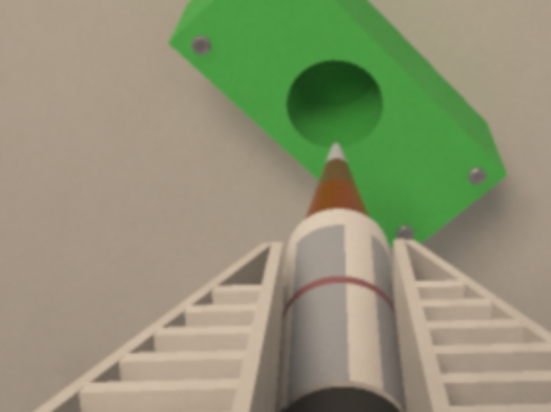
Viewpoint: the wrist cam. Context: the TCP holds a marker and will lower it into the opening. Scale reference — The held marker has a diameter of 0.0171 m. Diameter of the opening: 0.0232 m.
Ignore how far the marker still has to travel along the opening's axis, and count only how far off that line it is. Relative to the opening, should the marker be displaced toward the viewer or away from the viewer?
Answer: Away from the viewer
